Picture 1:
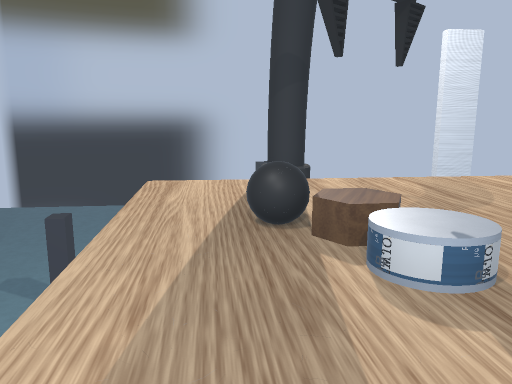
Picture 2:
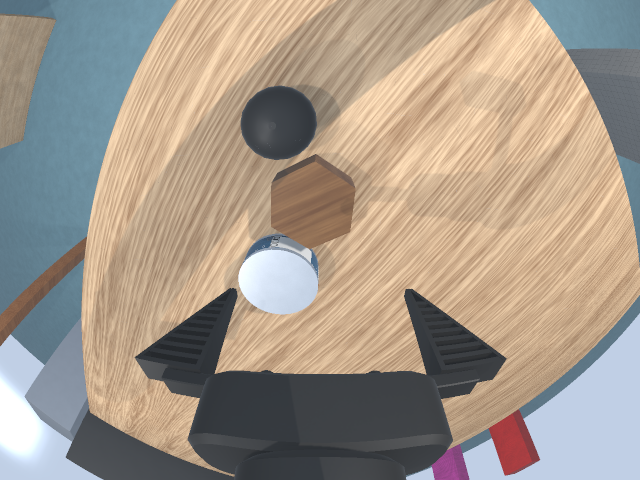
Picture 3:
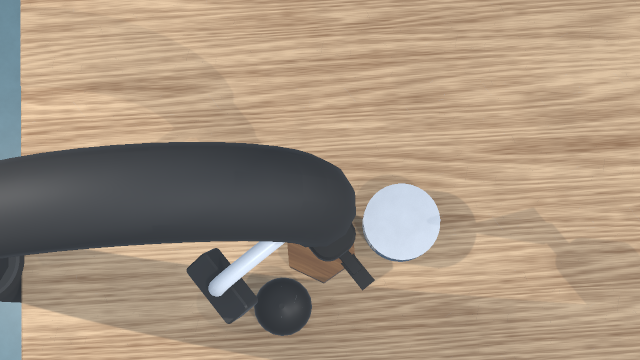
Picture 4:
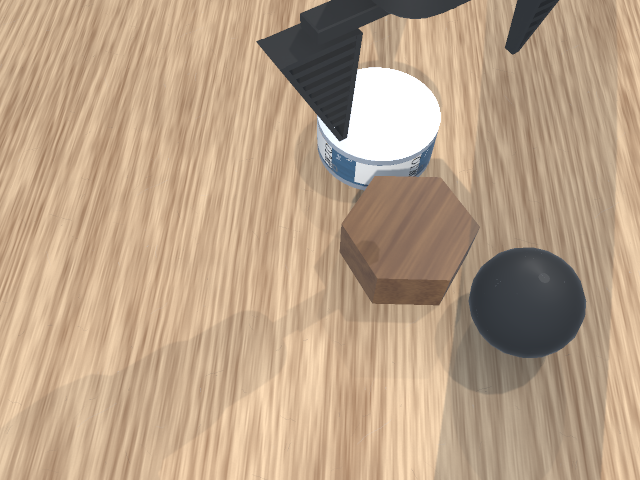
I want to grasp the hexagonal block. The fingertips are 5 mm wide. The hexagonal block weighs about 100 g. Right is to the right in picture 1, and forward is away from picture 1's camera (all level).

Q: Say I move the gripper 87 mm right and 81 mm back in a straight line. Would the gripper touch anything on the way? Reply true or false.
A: false
